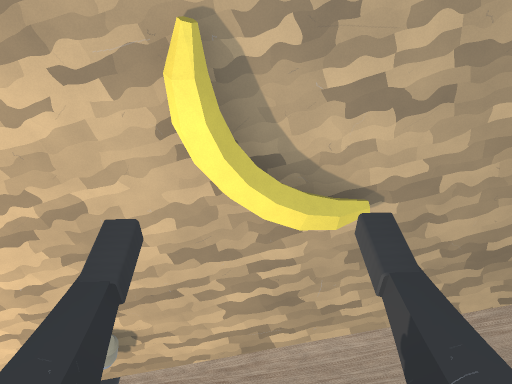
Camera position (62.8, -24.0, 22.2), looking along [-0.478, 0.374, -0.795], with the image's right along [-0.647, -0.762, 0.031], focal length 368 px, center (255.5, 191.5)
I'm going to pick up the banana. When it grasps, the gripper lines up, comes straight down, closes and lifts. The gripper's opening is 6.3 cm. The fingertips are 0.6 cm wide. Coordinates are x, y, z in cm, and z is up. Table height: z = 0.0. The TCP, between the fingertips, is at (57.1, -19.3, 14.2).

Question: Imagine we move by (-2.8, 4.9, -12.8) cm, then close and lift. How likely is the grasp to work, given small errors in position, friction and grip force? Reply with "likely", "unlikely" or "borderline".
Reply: borderline

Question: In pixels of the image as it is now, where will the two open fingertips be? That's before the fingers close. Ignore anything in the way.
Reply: (169, 155) and (265, 153)

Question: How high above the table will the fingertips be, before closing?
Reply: 1.4 cm

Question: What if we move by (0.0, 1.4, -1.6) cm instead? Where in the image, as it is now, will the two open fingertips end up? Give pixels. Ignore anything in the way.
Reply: (124, 217) and (308, 212)

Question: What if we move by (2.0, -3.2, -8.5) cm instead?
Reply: (197, 24) and (348, 22)
